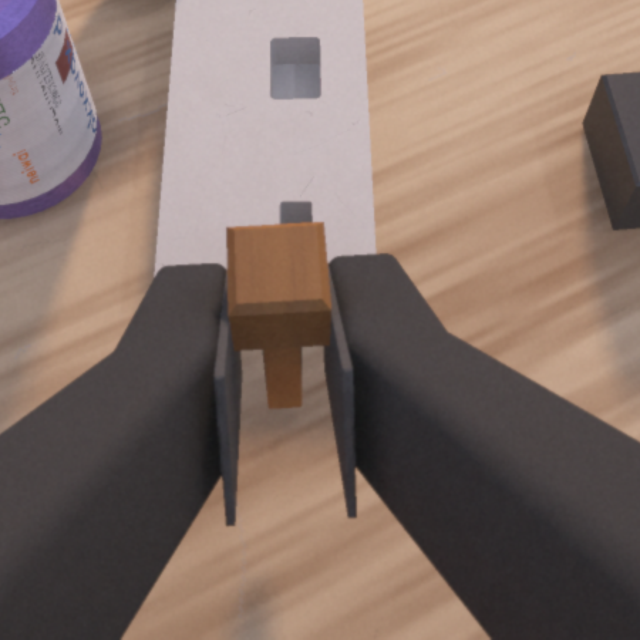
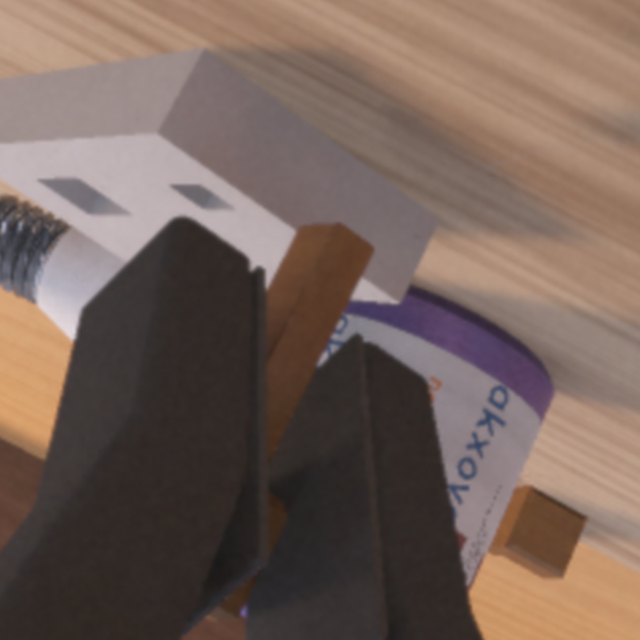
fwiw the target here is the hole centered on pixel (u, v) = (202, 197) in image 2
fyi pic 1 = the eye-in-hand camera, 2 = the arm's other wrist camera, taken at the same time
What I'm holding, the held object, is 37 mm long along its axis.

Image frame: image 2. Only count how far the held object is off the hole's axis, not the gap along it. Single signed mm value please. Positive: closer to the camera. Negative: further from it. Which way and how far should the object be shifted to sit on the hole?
-25.5
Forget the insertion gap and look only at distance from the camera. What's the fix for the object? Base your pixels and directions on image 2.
Move it away from the camera.
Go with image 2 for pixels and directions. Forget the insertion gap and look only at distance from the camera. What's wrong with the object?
Too close to the camera.
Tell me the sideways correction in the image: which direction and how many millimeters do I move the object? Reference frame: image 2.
Left, 14.5 mm
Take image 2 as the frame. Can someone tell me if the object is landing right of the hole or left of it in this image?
It's landing right of it.
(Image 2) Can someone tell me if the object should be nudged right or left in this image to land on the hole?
It should be nudged left.
